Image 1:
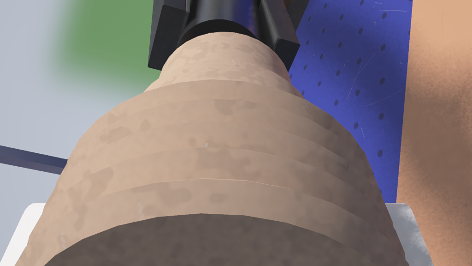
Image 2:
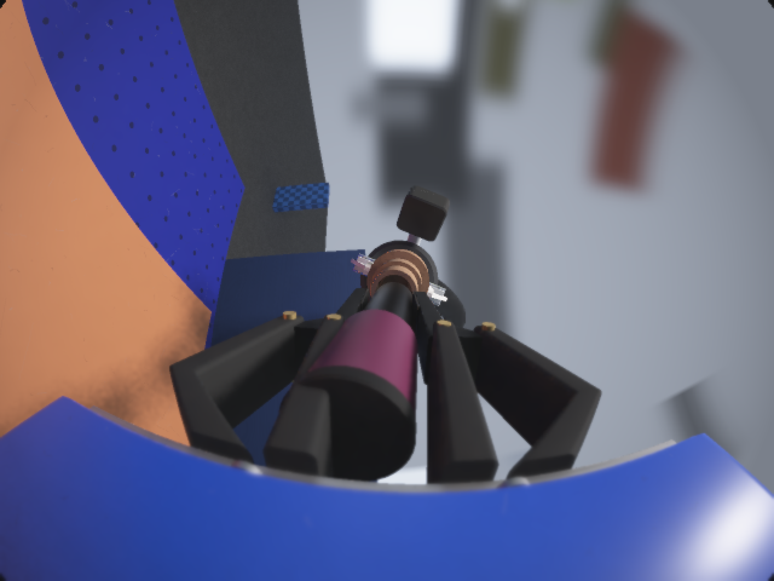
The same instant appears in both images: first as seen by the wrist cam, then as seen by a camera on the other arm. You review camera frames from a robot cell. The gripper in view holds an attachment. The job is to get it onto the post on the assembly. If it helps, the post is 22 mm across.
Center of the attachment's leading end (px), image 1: [224, 94]
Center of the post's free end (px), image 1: [219, 62]
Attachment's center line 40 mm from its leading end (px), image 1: [218, 235]
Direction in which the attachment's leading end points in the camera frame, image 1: [0.00, -0.57, 0.82]
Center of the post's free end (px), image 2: [393, 301]
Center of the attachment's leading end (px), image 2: [393, 292]
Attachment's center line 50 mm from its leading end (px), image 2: [399, 279]
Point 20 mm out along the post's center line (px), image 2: [396, 294]
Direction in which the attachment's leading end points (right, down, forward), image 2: [-0.11, 0.20, -0.97]
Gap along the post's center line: 18 mm
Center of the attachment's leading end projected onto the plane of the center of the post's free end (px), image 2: [391, 299]
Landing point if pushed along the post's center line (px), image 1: [226, 59]
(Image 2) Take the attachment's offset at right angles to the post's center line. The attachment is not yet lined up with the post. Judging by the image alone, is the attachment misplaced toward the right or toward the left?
Toward the left
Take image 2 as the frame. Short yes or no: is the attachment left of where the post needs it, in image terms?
Yes
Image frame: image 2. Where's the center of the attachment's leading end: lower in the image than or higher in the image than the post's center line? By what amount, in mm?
Higher, 1 mm
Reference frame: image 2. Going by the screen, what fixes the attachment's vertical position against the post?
Bring it lower
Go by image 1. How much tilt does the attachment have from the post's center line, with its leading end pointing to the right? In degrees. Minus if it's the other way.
0
